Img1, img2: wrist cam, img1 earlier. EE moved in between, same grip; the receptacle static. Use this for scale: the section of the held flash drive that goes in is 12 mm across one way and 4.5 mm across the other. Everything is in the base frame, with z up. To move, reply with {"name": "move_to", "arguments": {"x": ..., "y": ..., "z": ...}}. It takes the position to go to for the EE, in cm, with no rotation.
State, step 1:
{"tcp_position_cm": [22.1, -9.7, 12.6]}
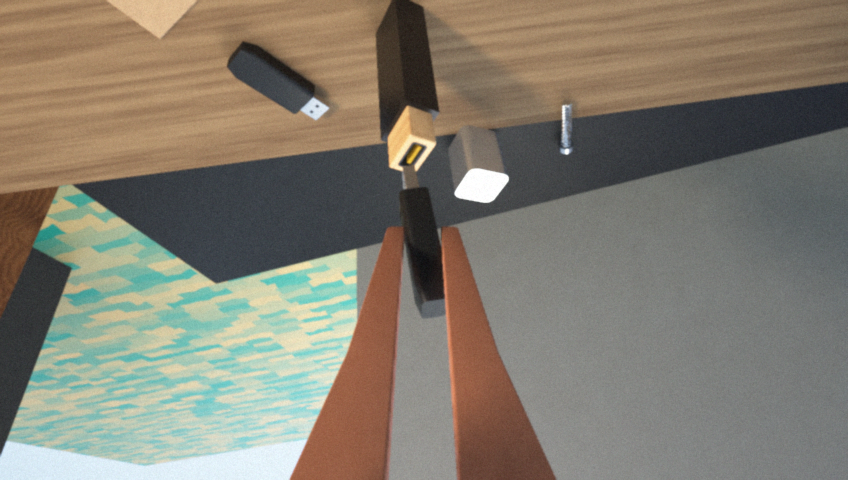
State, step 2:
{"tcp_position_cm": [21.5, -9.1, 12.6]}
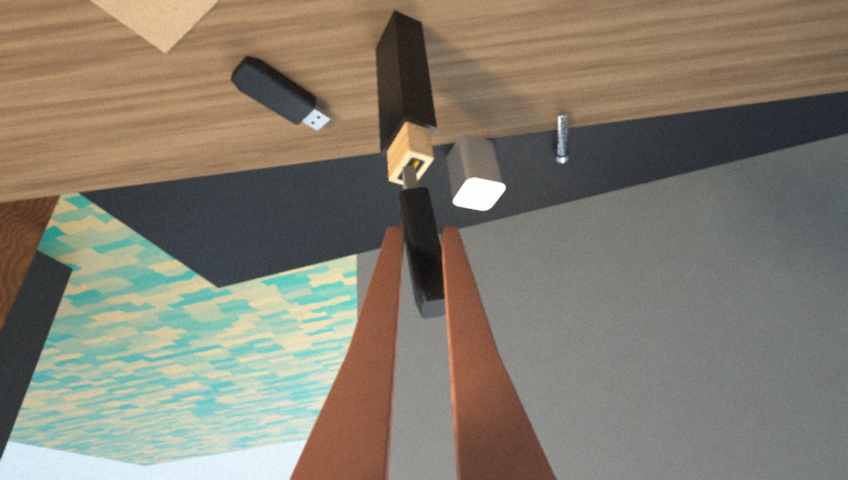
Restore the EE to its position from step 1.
{"name": "move_to", "arguments": {"x": 22.1, "y": -9.7, "z": 12.6}}
